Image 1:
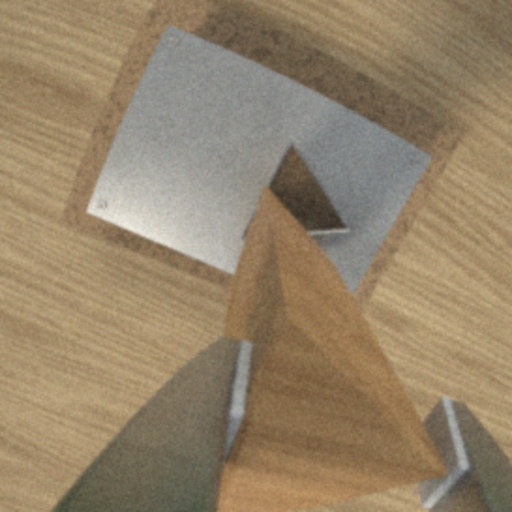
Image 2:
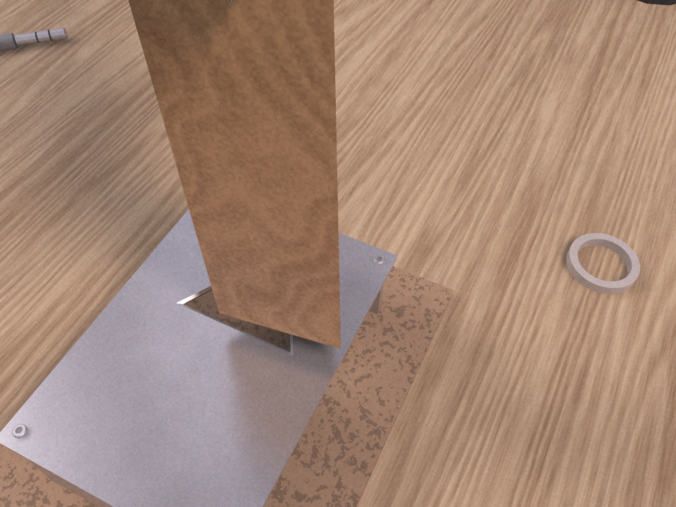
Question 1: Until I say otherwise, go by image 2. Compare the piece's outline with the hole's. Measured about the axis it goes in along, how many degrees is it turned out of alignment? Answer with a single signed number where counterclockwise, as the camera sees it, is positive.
+7 degrees

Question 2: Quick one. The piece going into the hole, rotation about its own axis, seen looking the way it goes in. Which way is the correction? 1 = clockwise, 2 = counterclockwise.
1

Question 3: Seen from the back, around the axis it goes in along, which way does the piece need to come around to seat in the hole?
Clockwise

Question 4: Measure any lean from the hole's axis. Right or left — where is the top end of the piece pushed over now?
It is pushed over to the left.

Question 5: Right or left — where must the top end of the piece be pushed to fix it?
It must be pushed to the right.

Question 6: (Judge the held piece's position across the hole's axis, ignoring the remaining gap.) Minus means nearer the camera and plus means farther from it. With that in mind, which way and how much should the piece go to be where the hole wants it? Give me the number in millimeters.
+10 mm

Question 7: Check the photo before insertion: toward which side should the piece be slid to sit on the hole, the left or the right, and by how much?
The left, 14 mm

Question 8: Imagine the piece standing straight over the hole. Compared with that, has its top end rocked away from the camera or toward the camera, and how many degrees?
Away from the camera, 2 degrees.

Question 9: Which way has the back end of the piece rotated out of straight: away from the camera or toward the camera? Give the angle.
Away from the camera, 2°

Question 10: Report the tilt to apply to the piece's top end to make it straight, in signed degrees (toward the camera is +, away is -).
+2°
